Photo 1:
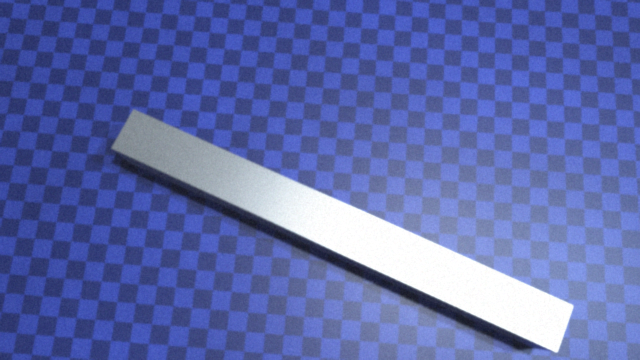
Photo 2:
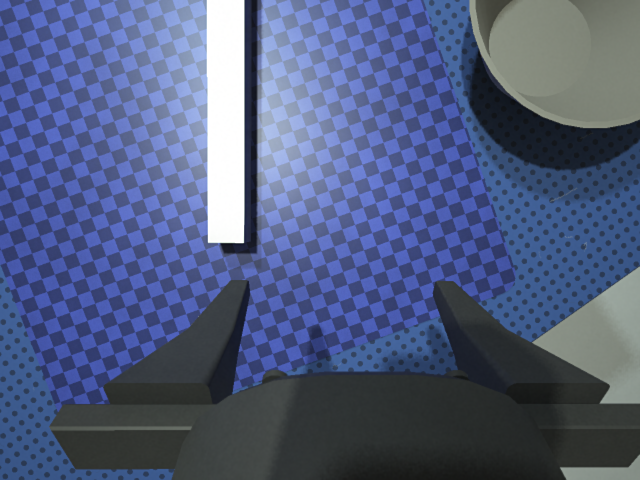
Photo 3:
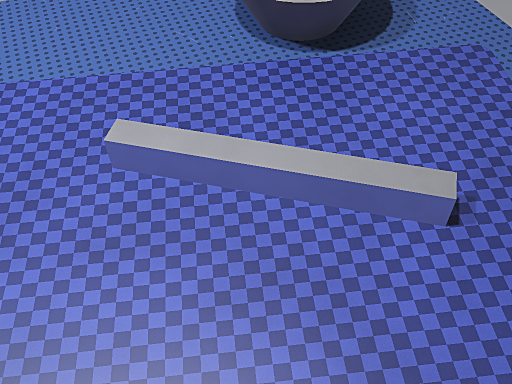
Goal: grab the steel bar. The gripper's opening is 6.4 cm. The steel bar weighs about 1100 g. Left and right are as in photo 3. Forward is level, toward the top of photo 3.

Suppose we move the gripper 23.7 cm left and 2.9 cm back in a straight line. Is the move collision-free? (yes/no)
yes
